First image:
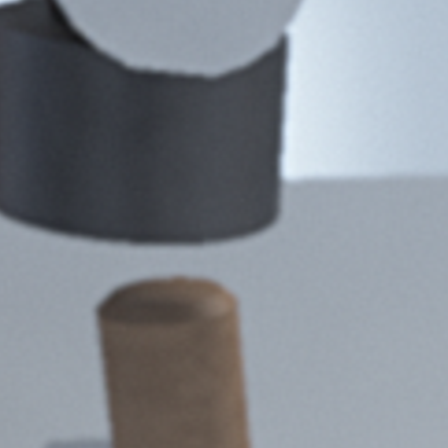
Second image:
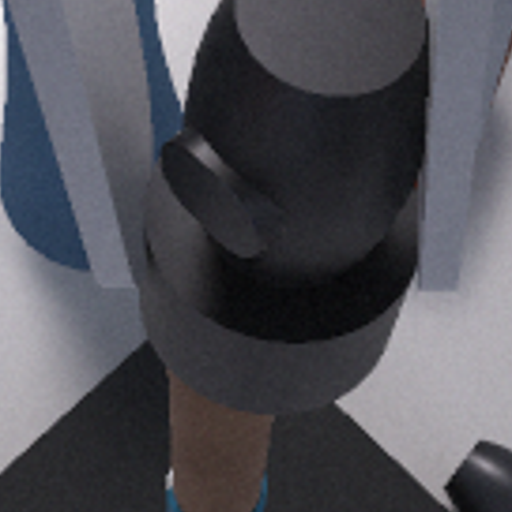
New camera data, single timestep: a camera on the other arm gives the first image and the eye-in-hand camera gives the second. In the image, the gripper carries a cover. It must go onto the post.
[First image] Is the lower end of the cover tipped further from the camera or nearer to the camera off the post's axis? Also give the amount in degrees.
Further, 2 degrees
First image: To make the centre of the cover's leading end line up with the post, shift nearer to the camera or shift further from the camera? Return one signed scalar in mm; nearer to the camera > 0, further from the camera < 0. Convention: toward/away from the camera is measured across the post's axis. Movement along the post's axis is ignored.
-4
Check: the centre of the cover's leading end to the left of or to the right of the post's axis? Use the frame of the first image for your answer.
Left
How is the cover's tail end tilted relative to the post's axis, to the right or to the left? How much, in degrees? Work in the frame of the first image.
Right, 8 degrees
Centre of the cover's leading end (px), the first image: (133, 206)
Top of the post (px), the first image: (165, 291)
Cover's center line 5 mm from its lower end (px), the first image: (135, 142)
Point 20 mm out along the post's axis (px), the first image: (139, 39)
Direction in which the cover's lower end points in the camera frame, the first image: [-0.12, 0.91, 0.41]
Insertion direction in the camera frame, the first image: [0.02, 0.92, 0.40]
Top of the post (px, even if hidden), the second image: (228, 305)
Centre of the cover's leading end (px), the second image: (267, 299)
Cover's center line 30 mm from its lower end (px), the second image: (311, 100)
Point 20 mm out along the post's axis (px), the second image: (233, 217)
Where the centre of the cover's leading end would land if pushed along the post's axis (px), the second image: (263, 330)
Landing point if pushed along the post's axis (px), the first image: (144, 305)
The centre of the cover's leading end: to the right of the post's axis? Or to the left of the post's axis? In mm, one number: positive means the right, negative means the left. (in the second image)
3
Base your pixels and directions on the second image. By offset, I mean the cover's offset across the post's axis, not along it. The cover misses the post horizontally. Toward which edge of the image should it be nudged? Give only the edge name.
left
